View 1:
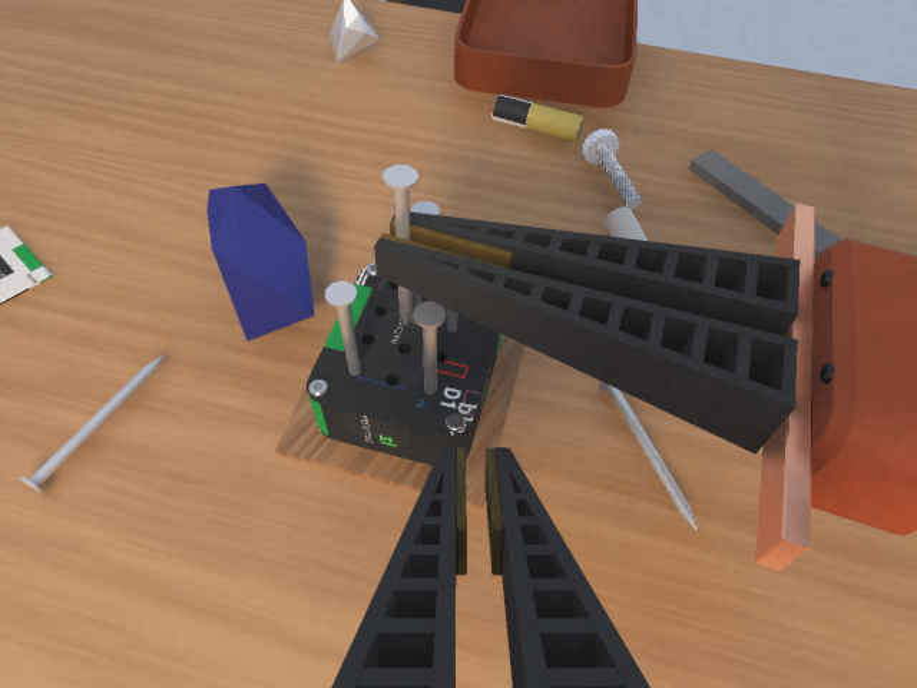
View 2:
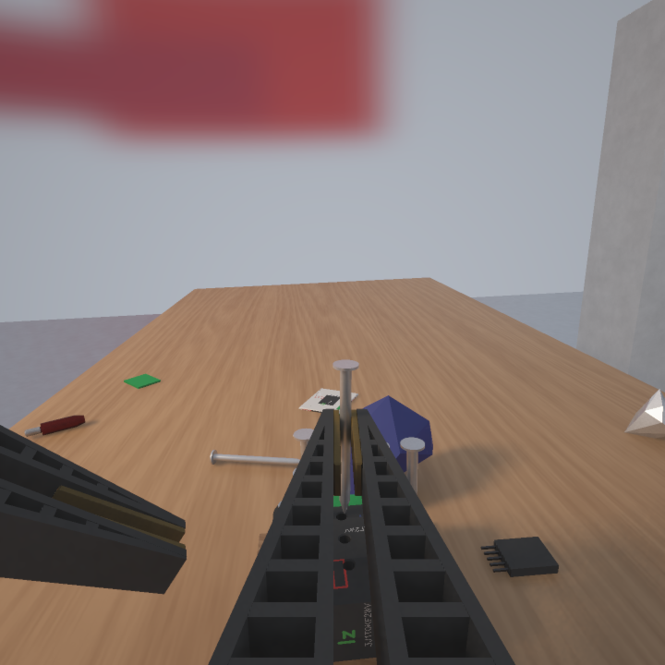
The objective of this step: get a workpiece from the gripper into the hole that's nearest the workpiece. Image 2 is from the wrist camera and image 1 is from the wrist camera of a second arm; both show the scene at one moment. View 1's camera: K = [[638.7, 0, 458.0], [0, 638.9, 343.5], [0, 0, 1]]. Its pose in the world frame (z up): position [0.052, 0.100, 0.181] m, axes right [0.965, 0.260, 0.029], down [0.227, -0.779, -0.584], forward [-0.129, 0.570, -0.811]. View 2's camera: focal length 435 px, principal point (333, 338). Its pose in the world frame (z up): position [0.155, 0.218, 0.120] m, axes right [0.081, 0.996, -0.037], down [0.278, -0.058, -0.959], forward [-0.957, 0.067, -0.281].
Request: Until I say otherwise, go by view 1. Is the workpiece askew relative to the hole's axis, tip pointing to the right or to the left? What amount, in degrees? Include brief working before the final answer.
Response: Tip at (406, 325)
50 mm back along its center line: (402, 218)
If it were straight, that would be at (399, 222)
The difference has a component of 2.6 px to the right
At about 3.4 px/mm, that's 2.6 / 3.4 = 0.8 mm
Its tail end leans asin(0.8 / 50) = 1° that way, so its tip points to the left
So: Left, 1°
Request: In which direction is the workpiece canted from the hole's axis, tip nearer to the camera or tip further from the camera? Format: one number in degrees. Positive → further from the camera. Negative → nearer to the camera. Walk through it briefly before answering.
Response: Tip at (406, 325)
50 mm back along its center line: (402, 218)
If it were straight, that would be at (399, 222)
The difference has a component of 3.9 px further from the camera
At about 2.37 px/mm, that's 3.9 / 2.37 = 1.6 mm
Its tail end leans asin(1.6 / 50) = 2° that way, so its tip points nearer to the camera
So: -2
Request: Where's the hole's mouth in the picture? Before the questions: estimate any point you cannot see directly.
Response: (404, 347)
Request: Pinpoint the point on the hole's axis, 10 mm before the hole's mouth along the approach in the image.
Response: (403, 331)
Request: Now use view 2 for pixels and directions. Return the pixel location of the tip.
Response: (344, 513)
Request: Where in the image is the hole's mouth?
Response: (344, 538)
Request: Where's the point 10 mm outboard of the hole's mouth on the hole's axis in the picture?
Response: (344, 518)
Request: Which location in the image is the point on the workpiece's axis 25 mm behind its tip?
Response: (345, 459)
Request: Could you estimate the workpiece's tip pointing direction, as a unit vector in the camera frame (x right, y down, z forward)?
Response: [0.00, 0.96, 0.28]
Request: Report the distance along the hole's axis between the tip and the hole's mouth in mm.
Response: 13.5 mm
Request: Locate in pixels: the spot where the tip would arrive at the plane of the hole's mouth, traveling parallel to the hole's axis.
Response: (345, 540)
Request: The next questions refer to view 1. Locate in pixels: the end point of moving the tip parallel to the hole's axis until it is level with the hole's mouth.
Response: (407, 347)
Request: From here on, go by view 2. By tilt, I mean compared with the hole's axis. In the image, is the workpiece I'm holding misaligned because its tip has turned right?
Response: No
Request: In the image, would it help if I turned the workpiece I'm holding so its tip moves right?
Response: Yes
